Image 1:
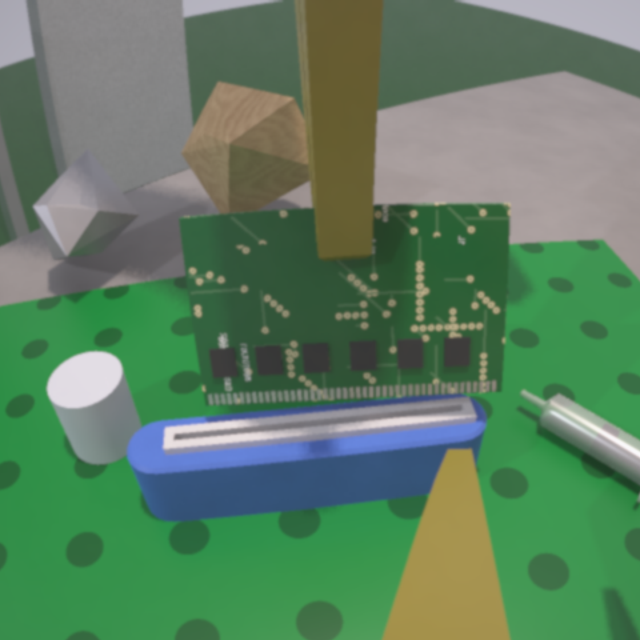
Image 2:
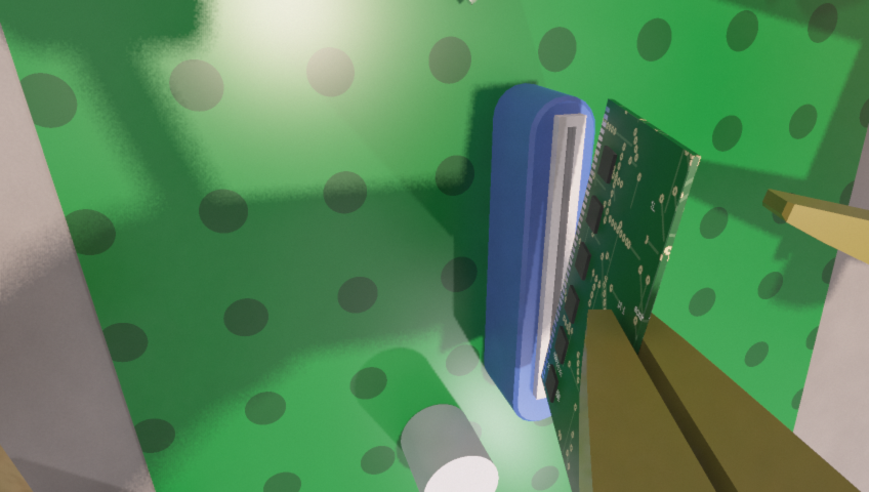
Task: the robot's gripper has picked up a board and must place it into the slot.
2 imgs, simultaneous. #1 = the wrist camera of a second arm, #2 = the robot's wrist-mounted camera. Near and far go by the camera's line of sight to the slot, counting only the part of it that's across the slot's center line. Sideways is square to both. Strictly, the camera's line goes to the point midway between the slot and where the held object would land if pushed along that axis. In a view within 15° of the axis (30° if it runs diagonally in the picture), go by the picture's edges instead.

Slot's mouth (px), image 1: (320, 422)
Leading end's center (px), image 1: (353, 398)
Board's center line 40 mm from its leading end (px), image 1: (346, 271)
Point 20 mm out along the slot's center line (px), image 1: (317, 376)
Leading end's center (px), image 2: (573, 251)
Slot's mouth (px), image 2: (559, 270)
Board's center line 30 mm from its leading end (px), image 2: (597, 299)
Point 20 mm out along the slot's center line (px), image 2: (592, 298)
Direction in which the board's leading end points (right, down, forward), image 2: [0.00, -0.40, 0.92]
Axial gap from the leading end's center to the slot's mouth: 9 mm
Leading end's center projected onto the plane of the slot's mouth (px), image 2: (559, 241)
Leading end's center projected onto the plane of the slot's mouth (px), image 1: (353, 417)

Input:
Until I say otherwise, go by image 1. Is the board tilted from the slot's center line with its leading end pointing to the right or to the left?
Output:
Right

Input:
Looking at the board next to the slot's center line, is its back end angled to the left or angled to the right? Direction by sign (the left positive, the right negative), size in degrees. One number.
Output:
2

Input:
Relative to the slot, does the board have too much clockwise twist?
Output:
Yes.

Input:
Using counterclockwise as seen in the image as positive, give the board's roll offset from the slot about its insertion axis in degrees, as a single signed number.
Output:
-7

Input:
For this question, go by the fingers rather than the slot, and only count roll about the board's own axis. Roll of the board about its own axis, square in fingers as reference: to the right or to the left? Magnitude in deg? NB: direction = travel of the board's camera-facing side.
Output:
Left, 7°

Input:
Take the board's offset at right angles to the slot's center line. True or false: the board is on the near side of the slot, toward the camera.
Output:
False

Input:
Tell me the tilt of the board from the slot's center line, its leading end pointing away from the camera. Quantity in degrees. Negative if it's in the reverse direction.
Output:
-18

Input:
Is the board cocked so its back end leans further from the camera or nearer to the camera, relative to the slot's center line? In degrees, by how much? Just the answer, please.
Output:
Further, 18°

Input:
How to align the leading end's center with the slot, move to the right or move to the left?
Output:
Left

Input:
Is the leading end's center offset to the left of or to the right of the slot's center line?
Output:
Right

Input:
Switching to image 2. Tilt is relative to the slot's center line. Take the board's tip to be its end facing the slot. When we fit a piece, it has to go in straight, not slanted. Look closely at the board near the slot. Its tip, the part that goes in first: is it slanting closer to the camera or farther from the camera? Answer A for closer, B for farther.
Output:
B

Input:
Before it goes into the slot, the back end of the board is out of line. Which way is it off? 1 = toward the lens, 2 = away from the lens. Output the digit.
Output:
1
